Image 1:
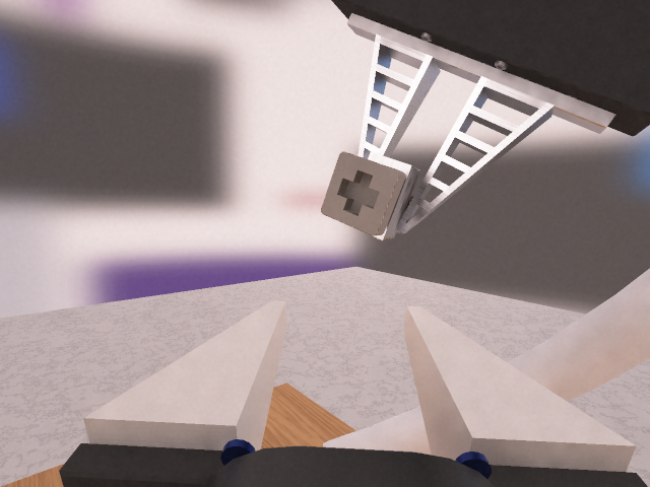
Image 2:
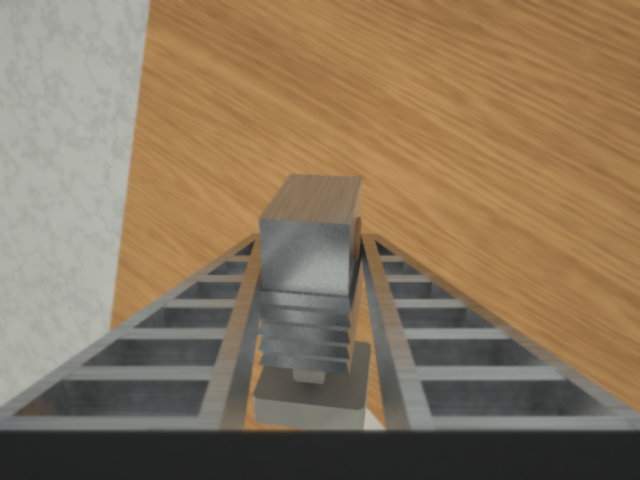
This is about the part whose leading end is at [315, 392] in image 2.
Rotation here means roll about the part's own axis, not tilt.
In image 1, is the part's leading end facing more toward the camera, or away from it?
Toward
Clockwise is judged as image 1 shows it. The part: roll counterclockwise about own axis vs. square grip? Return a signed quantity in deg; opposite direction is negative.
9
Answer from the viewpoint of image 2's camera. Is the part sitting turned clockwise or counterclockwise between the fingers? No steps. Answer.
Clockwise
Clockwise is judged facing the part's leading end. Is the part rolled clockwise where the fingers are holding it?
No
